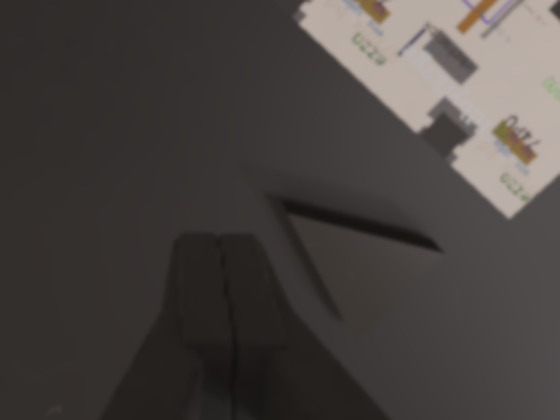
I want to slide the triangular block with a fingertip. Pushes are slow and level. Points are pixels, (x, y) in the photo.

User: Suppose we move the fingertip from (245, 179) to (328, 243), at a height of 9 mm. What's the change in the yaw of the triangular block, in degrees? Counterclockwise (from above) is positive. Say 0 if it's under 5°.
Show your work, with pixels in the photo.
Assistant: In the photo, it goes mostly right.
The center of mass is at (358, 263).
The push's line passes through the center of mass.
Pushing right, through the center of mass, slides it with almost no turn.
Answer: 0
